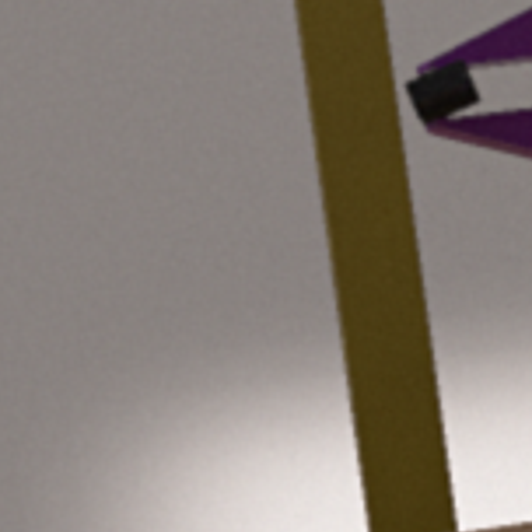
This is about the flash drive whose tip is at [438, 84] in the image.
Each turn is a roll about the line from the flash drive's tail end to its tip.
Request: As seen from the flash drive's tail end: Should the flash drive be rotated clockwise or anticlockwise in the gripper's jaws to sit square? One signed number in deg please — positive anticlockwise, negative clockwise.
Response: 15
